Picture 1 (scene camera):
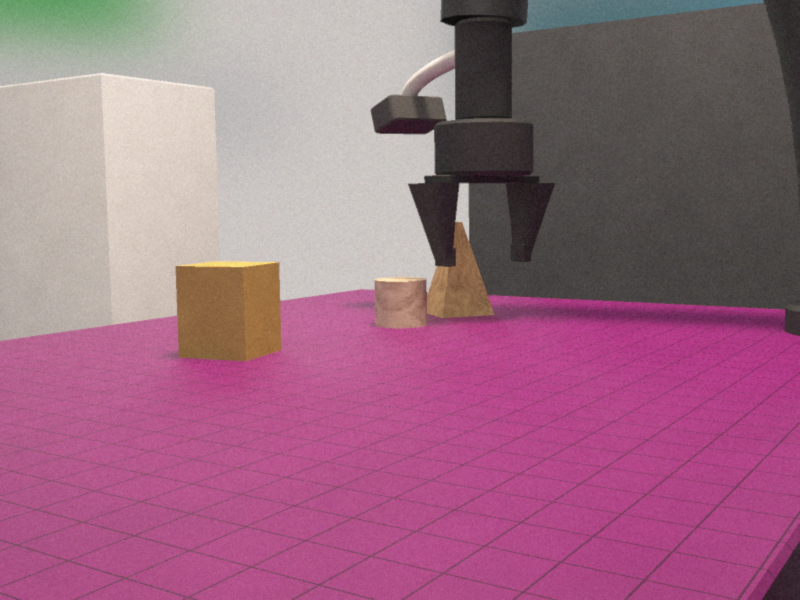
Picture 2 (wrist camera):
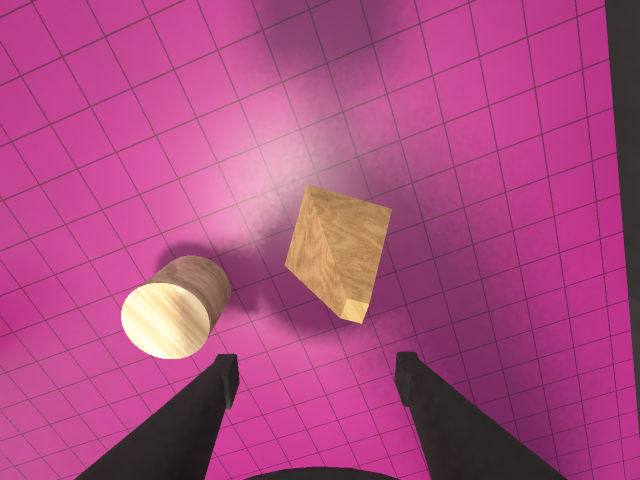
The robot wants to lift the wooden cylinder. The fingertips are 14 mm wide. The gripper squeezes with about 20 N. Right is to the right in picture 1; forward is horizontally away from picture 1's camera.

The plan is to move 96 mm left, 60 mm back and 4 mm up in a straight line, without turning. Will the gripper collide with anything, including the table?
No.
